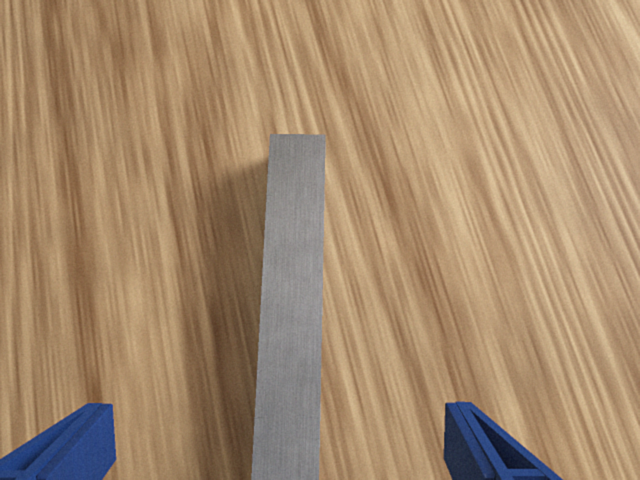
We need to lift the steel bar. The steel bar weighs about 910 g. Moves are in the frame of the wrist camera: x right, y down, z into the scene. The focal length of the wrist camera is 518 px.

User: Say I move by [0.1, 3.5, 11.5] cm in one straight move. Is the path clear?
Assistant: Yes.

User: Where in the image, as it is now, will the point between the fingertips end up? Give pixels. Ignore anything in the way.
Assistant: [301, 413]

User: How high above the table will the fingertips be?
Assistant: 2.1 cm
